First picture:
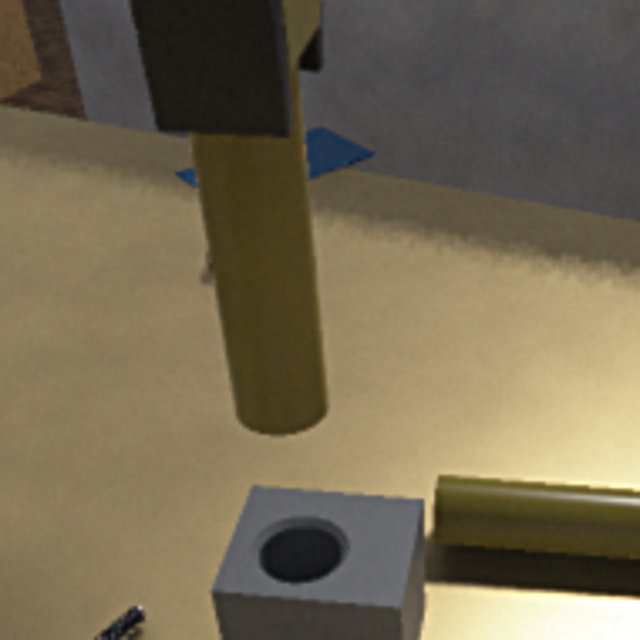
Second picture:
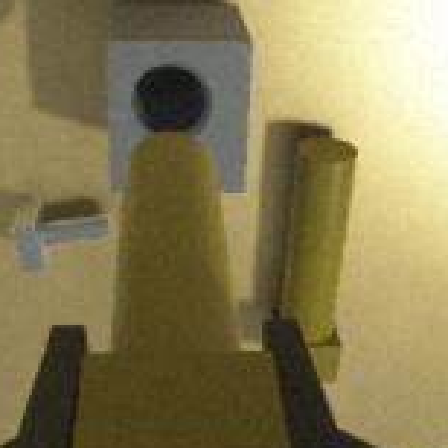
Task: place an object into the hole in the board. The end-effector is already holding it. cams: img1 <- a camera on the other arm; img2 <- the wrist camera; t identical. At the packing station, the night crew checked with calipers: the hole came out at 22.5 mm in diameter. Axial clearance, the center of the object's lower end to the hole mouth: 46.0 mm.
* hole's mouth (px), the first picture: (300, 549)
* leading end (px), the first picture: (282, 407)
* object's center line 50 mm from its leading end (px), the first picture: (256, 205)
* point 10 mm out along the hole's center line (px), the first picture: (296, 521)
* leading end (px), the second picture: (170, 173)
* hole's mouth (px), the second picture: (168, 103)
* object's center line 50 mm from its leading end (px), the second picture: (173, 296)
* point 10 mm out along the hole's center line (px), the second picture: (168, 116)
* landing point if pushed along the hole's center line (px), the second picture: (168, 103)
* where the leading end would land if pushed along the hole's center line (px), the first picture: (300, 549)
